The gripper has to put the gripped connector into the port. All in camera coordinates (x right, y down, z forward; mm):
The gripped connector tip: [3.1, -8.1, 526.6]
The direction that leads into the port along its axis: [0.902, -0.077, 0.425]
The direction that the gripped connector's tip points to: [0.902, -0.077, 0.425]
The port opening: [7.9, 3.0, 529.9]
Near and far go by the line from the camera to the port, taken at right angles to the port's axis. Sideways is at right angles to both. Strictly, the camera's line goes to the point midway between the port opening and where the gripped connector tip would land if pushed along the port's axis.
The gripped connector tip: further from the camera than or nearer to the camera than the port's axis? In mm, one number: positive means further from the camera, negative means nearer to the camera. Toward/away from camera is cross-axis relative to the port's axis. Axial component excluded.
-1.3
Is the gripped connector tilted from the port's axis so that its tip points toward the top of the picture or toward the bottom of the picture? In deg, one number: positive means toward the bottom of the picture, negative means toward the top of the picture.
0
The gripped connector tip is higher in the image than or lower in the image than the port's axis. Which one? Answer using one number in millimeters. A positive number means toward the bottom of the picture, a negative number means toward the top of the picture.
-11.4
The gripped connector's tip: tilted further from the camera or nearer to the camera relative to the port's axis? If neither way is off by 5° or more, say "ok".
ok
